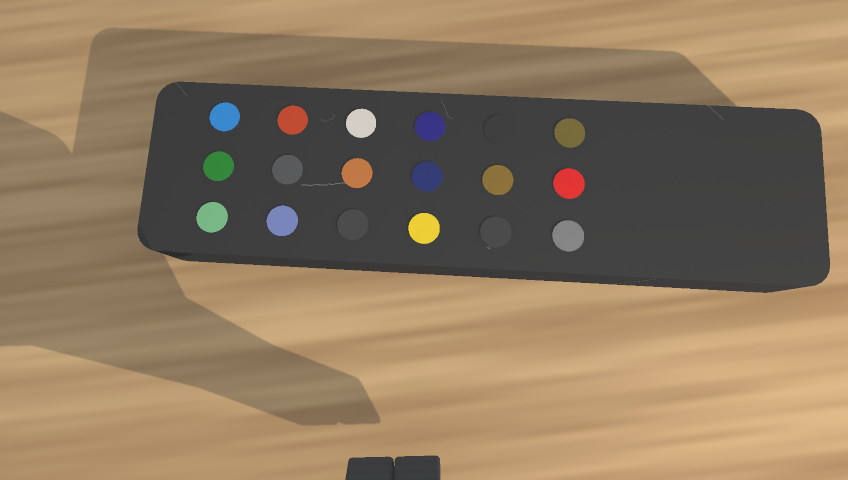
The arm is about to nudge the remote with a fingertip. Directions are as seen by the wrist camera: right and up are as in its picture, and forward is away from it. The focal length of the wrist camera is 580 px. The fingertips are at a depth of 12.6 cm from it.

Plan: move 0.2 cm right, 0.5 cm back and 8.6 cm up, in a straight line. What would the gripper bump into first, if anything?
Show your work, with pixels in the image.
Path of the gripper's tip: (394, 467) to (402, 64)
Height above the table: 1.1 cm to 3.1 cm
Nothing is in the way.
Answer: Nothing
